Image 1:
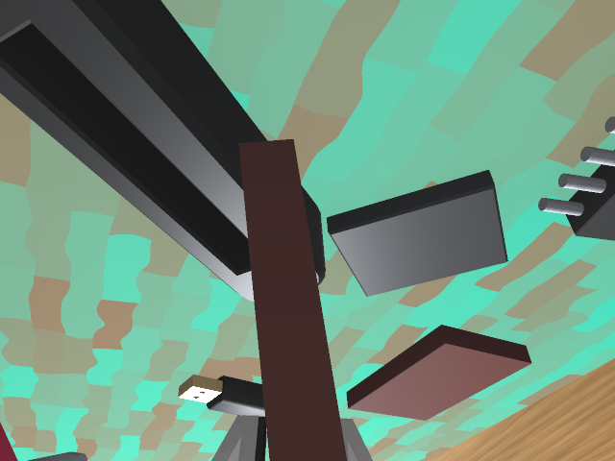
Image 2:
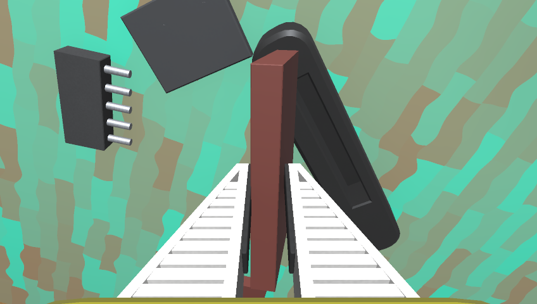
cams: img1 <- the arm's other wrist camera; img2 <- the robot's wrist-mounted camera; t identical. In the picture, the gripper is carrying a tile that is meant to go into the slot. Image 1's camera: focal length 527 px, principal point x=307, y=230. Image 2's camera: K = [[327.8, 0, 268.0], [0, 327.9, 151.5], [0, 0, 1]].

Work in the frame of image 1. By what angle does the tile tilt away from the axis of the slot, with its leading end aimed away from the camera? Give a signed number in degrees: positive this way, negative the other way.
-8

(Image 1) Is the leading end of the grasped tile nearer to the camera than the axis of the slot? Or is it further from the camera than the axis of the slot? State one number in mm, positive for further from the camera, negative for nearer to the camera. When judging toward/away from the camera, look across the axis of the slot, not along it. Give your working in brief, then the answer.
Image 1: leading end at x=269, y=253, slot at x=159, y=180
Image 2: leading end at x=284, y=140, slot at x=332, y=148
Let g be the gap along the axis, d the offset away from image 1's camera, and s the offset to the right in image 1
s ≈ 19.8 mm
In image 1 it looks 9.0 mm out along the axis: 0.73 g + 0.68 d - 0.1 s = 9.0
In image 2 it looks -6.2 mm out along the axis: 0.5 g - 0.79 d - 0.36 s = -6.2
Solving: g = 10.2 mm, d = 5.2 mm
Answer: 5.2

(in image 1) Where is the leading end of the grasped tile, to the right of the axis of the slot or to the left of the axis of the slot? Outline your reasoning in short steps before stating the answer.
Leading end at x=269, y=253, slot at x=159, y=180
Gap along the axis ≈ 10.1 mm
Pushed straight in, it lands at x=269, y=210
Its miss has a component of 111.2 px to the right
Scale that way ≈ 5.63 px/mm
Offset = 111.2 / 5.63 = 19.8 mm
Answer: Right

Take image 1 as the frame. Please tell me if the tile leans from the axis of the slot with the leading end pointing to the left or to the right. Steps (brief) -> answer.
Leading end at x=269, y=253
30 mm back along its center line: x=290, y=432
If it were straight, that would be at x=270, y=426
The difference has a component of 24.8 px to the right
At about 6.92 px/mm, that's 24.8 / 6.92 = 3.6 mm
Its rear end leans asin(3.6 / 30) = 7° that way, so its leading end points to the left
Answer: Left

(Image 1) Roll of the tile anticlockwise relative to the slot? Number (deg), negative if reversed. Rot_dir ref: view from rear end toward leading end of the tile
-29

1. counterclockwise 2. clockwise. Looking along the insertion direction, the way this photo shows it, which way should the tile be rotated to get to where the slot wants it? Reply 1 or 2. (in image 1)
1
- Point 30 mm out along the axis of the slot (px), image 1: x=132, y=336
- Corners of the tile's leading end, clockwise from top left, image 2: x=277, y=49, x=298, y=50, x=290, y=215, x=272, y=213
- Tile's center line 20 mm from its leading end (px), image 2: x=275, y=162
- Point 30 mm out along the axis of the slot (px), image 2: x=342, y=195
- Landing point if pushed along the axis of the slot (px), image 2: x=284, y=127

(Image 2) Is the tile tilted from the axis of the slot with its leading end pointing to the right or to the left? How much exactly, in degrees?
4° right

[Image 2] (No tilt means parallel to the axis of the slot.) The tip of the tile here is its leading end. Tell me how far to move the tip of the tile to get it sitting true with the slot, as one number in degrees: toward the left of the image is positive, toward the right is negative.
4°

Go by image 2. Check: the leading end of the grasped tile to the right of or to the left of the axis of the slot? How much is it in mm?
17.4 mm left

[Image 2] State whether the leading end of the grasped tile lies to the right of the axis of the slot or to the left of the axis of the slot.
Left
